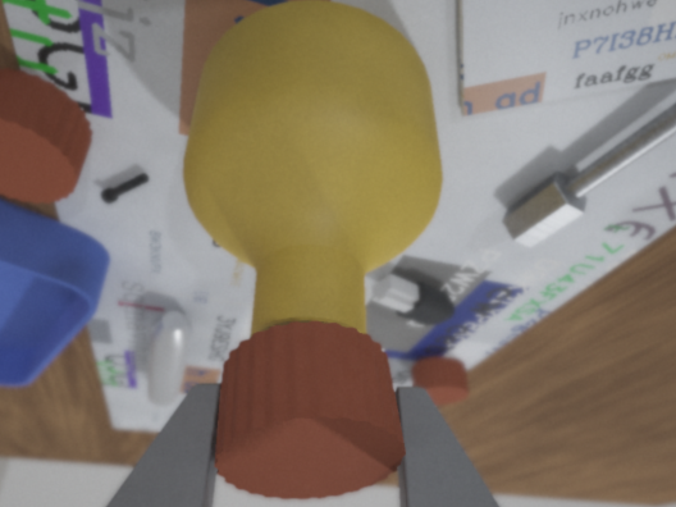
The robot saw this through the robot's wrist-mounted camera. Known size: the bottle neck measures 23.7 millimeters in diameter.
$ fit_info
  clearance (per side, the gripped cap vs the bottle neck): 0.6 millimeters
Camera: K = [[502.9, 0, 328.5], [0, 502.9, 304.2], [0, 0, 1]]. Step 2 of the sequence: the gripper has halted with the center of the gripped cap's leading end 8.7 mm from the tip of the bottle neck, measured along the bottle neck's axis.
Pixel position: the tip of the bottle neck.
(308, 346)
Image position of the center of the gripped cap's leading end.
(306, 374)
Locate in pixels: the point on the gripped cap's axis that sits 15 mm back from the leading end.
(310, 451)
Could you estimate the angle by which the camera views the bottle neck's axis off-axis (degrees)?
65.2°
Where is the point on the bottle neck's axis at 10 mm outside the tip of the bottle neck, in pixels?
(306, 393)
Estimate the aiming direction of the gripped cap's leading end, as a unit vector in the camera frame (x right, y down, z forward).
[-0.07, -0.75, 0.66]
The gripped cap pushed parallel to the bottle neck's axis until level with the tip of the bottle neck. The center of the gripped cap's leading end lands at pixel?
(308, 331)
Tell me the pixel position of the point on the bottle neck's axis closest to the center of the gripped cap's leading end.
(306, 387)
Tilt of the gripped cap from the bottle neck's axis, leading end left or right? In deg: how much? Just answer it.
Left, 4.2°
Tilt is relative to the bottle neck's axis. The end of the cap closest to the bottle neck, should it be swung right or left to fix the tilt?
It should be swung right.
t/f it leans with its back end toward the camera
true
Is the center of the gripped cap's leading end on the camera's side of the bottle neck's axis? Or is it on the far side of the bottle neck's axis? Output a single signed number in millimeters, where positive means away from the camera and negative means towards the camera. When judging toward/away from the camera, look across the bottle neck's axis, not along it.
-6.8
